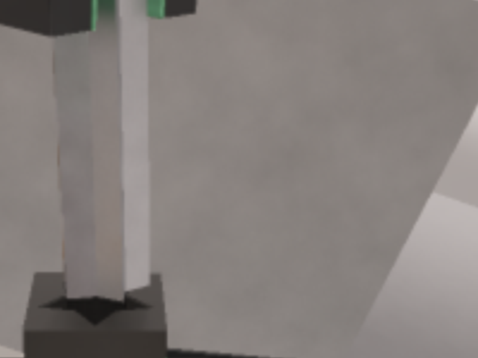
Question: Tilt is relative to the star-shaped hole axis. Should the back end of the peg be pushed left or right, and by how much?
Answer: Right, 2°
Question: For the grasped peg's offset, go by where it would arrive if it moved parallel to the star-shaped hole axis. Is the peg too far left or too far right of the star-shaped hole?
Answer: right
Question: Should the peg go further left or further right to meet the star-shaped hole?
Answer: left
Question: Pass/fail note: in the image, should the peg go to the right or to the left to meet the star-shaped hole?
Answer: To the left
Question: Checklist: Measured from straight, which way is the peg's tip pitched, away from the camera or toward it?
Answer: The tip is pitched 5° toward the camera.
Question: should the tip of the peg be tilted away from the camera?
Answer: yes
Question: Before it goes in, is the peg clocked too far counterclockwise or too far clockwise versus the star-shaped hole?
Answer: counterclockwise
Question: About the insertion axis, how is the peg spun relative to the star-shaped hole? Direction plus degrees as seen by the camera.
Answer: CCW 24°
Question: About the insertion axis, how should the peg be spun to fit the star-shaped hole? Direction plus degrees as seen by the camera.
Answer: CW 24°
